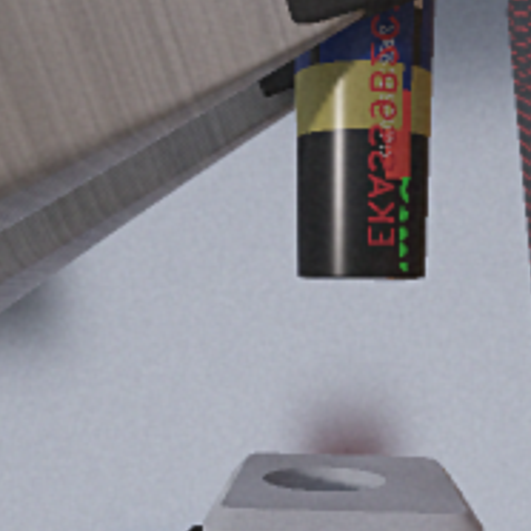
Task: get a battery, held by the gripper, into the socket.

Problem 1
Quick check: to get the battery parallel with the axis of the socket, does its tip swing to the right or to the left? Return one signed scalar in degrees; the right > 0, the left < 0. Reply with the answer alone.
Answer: -1.2
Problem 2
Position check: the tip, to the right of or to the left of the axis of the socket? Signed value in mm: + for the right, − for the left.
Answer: 5
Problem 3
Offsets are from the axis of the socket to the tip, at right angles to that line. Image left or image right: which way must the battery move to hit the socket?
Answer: Image left
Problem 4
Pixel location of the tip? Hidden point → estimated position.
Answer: (361, 279)
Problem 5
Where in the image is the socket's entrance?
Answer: (324, 478)
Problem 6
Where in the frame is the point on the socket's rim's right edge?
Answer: (385, 480)
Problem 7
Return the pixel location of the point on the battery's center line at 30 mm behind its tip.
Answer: (364, 39)
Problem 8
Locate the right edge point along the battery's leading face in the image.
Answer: (425, 280)
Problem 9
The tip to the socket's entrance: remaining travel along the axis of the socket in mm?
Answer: 29 mm
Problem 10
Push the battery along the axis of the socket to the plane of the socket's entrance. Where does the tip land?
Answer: (354, 479)
